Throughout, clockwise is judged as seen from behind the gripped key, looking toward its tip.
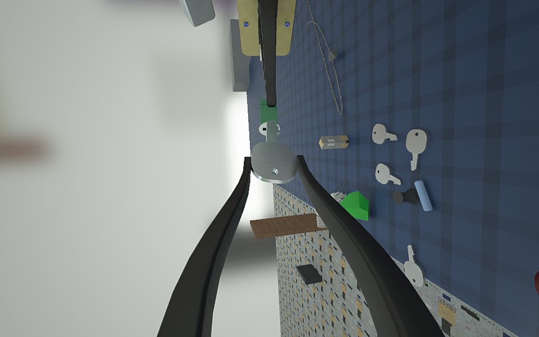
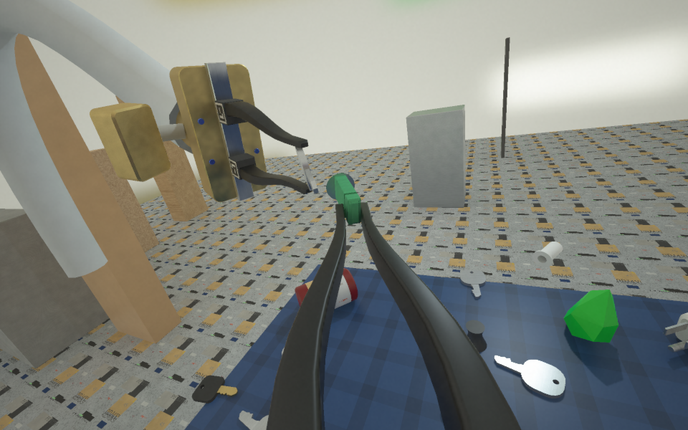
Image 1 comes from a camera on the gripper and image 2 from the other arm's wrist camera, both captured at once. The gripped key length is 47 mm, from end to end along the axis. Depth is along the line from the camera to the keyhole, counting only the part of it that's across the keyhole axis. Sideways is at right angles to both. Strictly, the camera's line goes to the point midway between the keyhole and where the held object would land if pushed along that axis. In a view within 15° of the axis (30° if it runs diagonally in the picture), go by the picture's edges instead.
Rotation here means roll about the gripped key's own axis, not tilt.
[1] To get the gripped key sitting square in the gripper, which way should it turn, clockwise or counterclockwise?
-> Counterclockwise

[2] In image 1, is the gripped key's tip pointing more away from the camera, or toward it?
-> Away

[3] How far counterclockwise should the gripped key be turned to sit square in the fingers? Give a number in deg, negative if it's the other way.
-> 11
